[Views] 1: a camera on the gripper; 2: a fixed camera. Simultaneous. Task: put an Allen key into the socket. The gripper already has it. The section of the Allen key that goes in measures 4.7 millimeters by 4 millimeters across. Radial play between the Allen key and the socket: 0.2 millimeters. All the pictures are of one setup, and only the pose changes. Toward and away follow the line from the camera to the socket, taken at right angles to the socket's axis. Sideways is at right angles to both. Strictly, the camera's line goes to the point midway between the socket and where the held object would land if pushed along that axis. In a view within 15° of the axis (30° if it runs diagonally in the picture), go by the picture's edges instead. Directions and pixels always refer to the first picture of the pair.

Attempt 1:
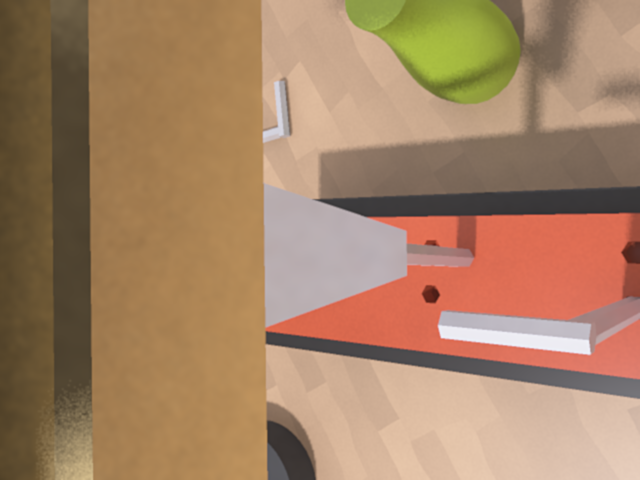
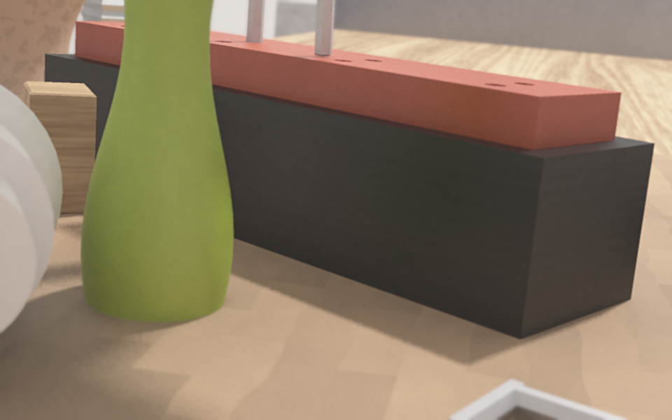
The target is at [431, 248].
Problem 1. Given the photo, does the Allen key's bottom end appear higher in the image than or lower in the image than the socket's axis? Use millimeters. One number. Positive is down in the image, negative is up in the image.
2.3
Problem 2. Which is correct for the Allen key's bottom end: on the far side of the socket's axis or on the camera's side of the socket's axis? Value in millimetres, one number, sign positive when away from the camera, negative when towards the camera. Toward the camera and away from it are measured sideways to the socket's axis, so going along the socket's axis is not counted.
-8.7
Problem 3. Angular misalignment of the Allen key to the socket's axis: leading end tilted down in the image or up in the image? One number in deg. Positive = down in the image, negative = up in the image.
2.2
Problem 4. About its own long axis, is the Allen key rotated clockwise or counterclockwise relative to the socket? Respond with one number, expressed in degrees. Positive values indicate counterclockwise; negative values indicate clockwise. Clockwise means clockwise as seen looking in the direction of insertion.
1.9

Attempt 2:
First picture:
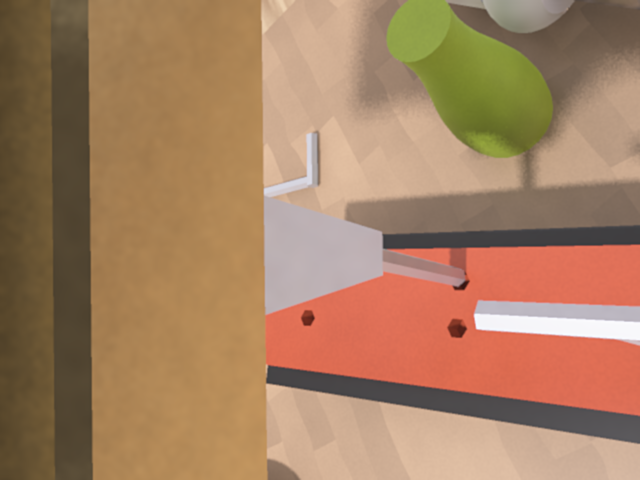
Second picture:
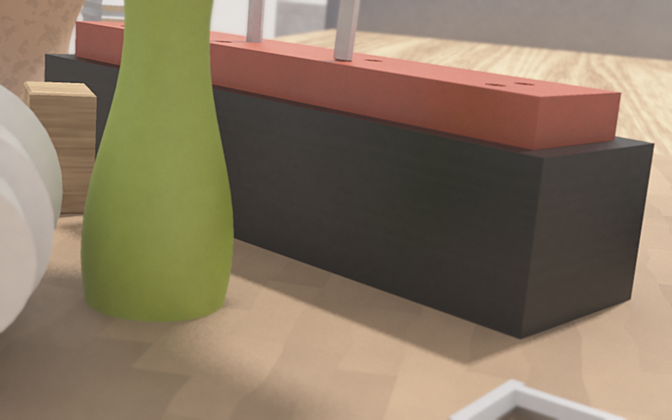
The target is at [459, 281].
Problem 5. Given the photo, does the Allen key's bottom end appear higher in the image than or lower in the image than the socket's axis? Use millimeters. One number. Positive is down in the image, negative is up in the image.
-0.8
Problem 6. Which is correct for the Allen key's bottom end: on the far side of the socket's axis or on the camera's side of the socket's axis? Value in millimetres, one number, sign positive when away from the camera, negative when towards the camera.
0.8
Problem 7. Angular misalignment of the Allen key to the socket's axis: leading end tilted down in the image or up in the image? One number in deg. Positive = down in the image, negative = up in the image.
-2.5
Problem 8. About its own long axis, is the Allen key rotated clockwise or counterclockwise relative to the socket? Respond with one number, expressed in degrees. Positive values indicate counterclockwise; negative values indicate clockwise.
-18.4

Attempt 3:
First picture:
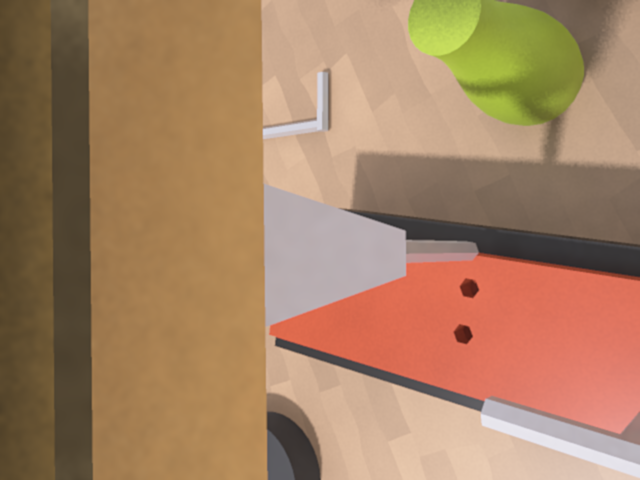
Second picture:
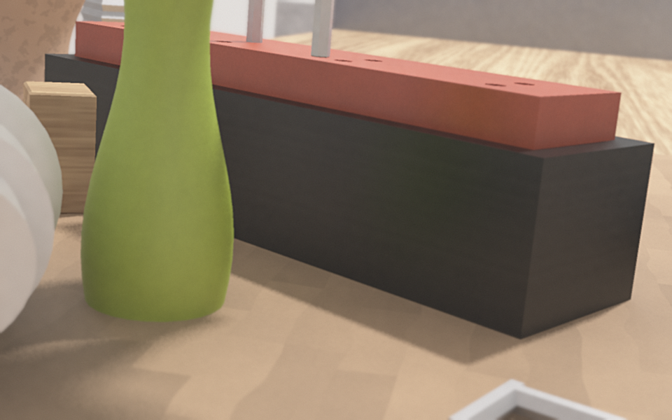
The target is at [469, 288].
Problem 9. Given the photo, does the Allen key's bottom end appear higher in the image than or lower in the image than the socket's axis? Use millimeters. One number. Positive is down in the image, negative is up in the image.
-8.7
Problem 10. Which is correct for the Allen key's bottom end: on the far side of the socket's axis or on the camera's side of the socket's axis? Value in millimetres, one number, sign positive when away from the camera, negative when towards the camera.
-1.3
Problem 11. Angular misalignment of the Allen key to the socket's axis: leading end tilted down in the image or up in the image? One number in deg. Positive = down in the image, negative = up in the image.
0.0
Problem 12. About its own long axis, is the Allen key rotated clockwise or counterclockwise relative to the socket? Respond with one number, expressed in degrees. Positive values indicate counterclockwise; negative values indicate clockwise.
-2.5

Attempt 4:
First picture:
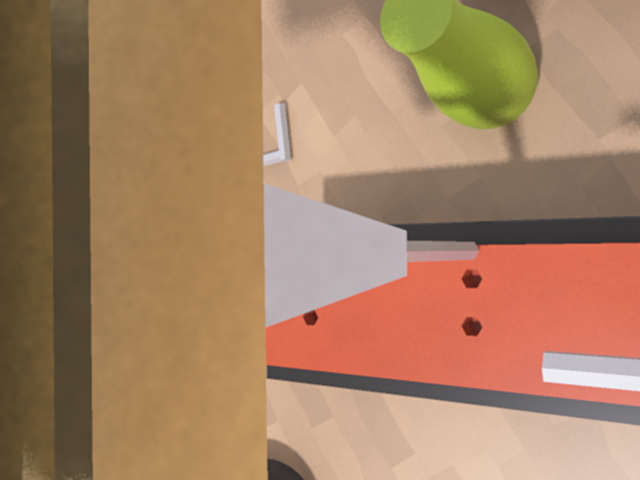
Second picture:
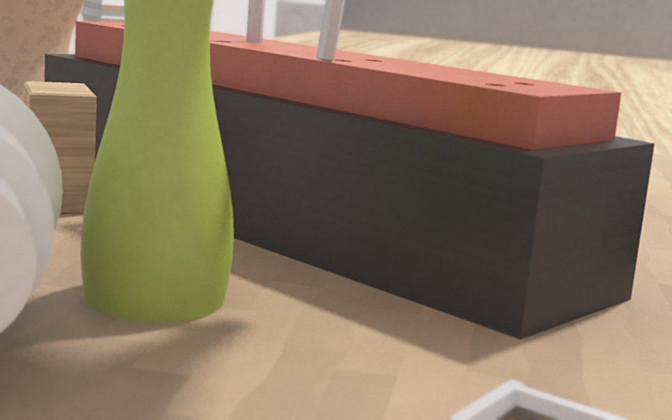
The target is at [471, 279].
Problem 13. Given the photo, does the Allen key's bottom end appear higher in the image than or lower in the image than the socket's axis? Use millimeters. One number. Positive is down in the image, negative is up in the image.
-6.6
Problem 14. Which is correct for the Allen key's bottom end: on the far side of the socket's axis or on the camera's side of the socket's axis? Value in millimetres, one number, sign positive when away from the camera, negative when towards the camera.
0.2
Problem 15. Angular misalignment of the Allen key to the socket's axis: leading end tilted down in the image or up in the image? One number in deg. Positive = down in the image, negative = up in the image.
-1.4
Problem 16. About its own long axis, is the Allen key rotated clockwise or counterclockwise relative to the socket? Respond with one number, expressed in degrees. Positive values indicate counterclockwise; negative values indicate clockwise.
-0.4

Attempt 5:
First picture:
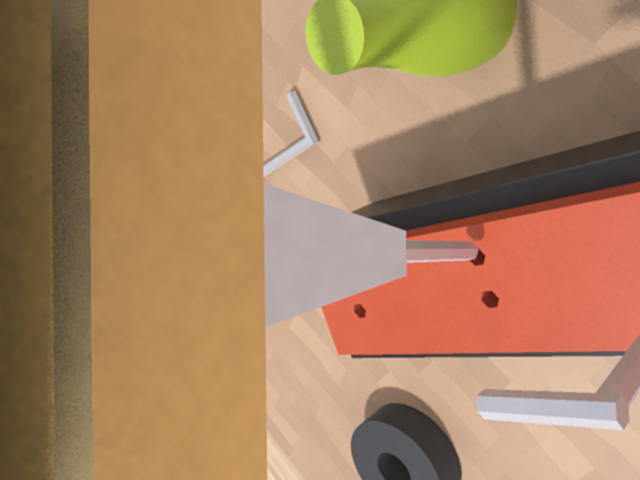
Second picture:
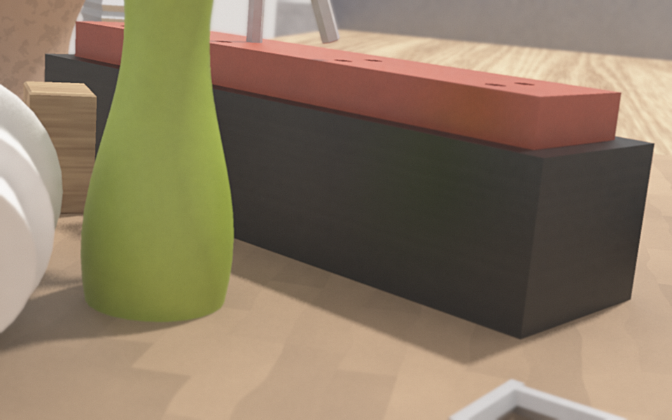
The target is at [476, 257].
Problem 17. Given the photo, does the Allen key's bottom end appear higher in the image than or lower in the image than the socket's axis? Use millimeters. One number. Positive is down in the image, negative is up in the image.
-2.1
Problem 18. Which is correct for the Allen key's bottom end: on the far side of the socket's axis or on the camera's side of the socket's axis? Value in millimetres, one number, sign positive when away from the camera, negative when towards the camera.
-2.6
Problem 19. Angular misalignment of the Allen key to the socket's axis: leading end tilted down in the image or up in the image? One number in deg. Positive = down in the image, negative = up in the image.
12.5
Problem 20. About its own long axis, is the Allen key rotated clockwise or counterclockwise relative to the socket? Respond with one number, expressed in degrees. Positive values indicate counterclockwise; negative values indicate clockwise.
0.8

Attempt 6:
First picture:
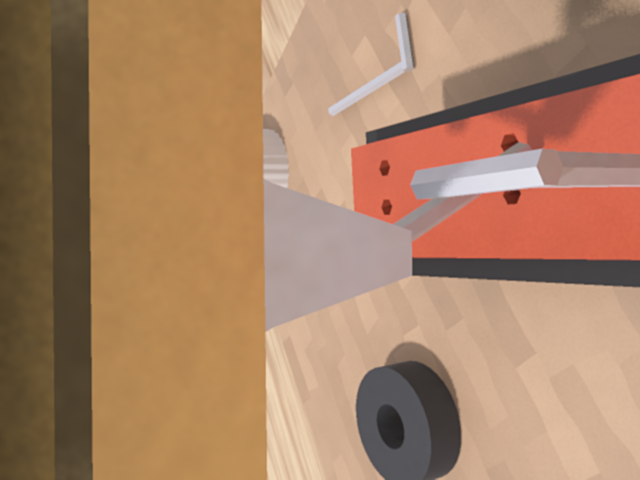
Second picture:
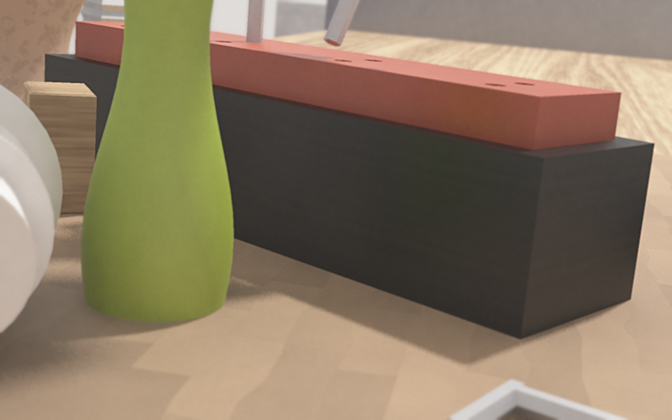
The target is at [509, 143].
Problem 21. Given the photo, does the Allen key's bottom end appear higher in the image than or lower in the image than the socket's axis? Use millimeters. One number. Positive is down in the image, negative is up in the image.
1.5
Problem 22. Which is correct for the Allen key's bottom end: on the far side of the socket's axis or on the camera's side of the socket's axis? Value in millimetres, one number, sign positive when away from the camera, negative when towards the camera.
-7.2
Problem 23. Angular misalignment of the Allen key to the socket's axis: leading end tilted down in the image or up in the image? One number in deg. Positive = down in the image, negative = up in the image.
-24.5
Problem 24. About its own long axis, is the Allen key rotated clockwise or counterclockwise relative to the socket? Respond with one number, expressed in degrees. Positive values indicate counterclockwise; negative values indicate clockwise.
-22.4
